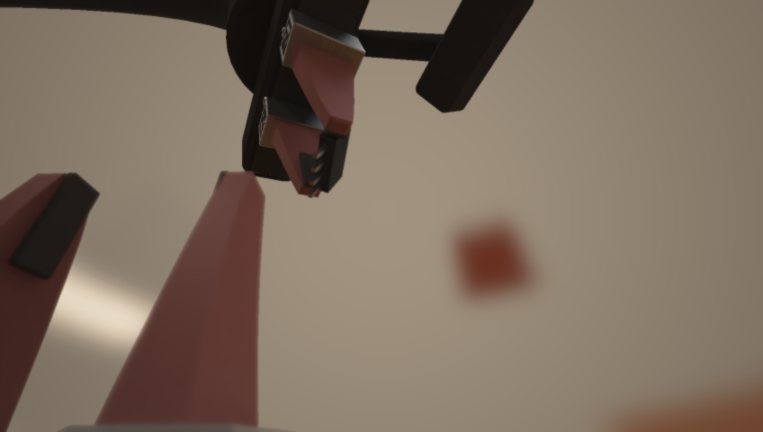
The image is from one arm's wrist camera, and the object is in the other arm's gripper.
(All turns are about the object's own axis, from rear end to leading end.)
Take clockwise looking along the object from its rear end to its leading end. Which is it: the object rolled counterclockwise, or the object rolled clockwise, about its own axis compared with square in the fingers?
clockwise

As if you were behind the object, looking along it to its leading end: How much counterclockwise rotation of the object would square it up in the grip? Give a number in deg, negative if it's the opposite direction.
14

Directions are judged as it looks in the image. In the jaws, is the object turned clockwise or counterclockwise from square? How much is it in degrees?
counterclockwise, 14°

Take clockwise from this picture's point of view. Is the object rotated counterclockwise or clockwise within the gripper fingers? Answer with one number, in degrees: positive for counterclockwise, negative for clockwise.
14
